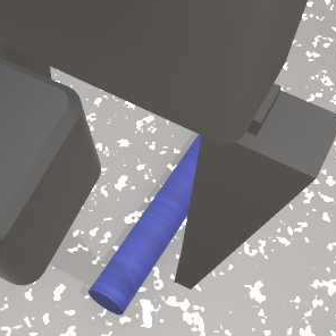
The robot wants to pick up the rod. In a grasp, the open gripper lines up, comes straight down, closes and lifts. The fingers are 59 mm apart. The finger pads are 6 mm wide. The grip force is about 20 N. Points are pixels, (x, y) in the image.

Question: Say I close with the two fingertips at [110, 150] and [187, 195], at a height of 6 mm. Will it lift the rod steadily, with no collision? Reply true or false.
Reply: false
